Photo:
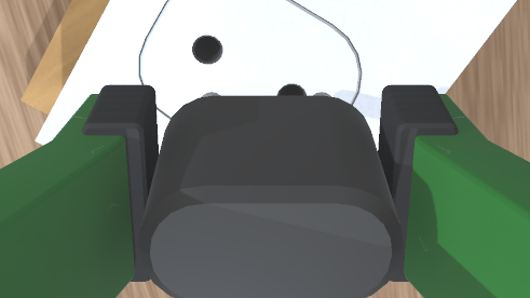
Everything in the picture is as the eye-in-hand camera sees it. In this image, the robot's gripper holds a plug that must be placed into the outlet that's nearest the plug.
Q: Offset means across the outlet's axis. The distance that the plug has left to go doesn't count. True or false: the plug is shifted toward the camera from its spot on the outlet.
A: True
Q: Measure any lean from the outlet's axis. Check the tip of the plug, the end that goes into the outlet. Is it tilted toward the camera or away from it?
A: Away from it
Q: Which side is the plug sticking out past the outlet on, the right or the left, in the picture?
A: right
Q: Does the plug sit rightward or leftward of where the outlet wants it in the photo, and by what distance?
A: Rightward, 3 mm
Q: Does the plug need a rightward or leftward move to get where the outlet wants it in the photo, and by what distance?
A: Leftward, 3 mm
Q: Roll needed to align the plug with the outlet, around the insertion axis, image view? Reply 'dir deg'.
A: cw 31
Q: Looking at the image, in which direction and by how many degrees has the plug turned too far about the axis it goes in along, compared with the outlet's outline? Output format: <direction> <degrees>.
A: counterclockwise 31
